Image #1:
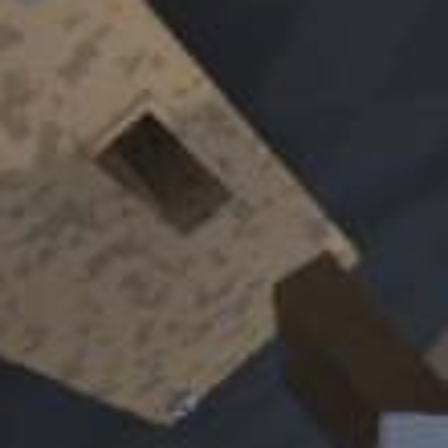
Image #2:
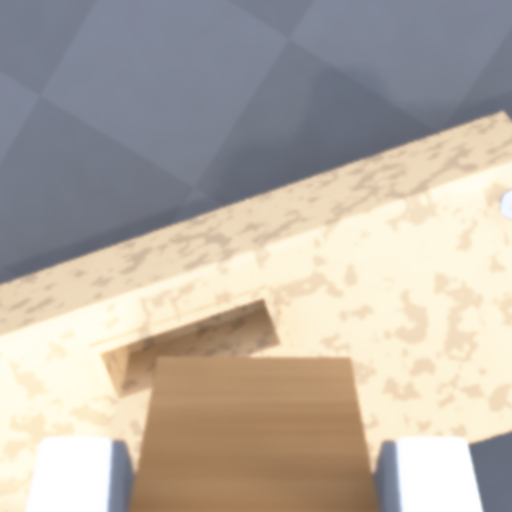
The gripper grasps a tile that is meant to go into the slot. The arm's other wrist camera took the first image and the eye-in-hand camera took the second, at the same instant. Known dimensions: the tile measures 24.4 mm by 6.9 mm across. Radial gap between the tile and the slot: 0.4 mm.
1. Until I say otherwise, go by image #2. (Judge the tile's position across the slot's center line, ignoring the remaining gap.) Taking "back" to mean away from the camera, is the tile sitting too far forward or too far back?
too far forward
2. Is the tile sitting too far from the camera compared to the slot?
No
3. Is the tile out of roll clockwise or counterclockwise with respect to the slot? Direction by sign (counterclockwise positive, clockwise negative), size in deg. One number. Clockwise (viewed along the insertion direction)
-20
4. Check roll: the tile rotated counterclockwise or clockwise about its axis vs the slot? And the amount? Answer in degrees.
Clockwise, 20°
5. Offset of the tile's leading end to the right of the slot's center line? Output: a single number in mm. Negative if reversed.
8.9
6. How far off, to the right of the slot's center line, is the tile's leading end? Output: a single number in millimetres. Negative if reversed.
8.9
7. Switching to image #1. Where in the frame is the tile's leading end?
[302, 321]
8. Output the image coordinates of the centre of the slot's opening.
[168, 179]
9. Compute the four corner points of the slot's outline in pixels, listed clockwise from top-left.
[89, 160], [148, 108], [235, 195], [185, 238]
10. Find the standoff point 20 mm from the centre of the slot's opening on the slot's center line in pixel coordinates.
[276, 313]
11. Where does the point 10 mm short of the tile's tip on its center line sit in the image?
[359, 388]
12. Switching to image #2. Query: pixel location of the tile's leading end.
[254, 381]
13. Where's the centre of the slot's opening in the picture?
[190, 349]
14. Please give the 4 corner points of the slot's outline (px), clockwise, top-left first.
[98, 353], [263, 297], [281, 344], [118, 399]
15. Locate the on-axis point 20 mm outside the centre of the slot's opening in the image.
[181, 416]
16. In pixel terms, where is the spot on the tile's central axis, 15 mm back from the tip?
[254, 440]
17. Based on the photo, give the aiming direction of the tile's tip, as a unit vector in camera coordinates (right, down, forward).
[0.00, -0.25, 0.97]
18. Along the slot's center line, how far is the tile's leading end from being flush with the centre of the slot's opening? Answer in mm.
18.4 mm
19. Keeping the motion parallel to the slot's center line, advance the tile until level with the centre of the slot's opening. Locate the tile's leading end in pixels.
[254, 322]
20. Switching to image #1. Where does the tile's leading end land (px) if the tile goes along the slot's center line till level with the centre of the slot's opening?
[207, 205]
